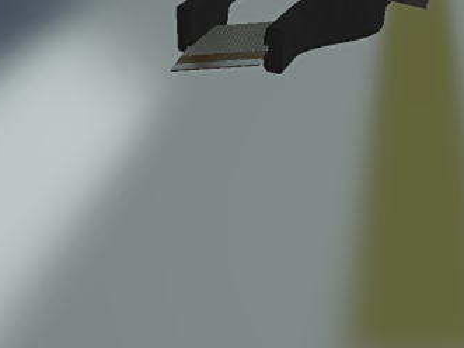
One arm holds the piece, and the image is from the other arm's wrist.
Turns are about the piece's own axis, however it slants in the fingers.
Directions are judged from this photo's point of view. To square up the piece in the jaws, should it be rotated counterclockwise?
no
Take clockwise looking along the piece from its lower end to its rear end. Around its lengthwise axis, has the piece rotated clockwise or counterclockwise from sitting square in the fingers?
counterclockwise
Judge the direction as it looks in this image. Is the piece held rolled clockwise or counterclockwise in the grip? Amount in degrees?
counterclockwise, 14 deg
